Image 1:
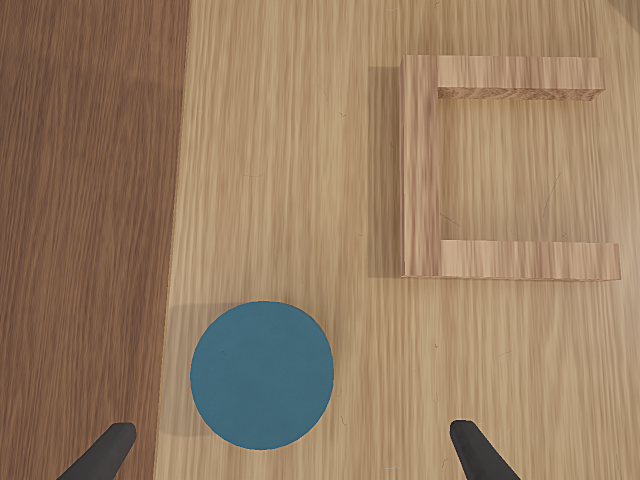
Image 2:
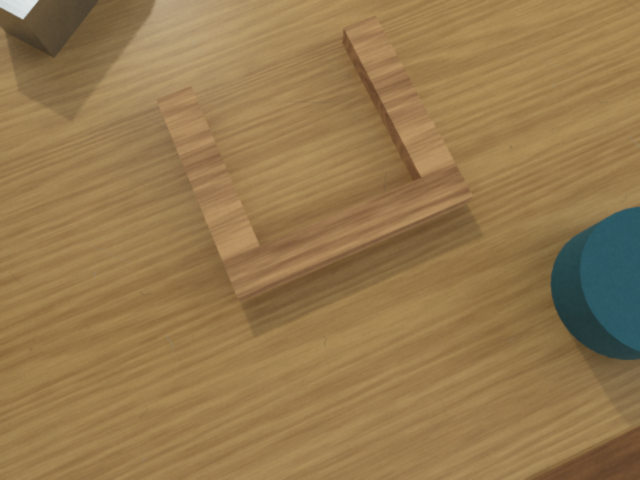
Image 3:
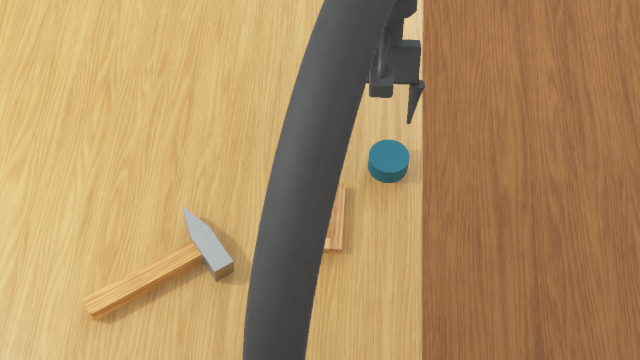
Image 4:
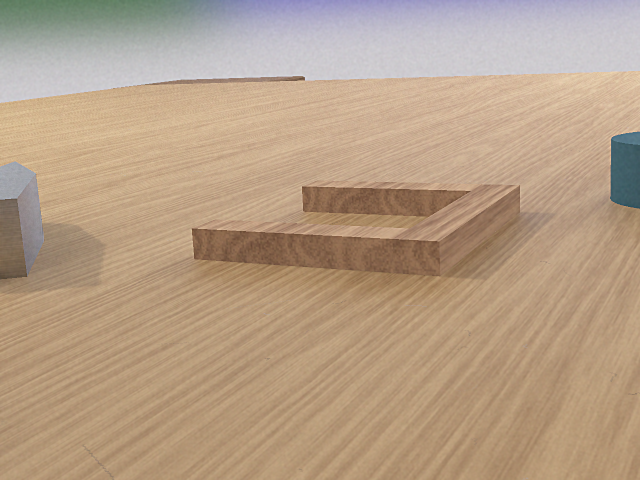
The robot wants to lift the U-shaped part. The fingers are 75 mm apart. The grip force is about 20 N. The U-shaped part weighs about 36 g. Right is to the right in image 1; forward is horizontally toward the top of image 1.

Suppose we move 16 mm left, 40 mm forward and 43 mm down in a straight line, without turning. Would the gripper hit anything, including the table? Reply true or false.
false
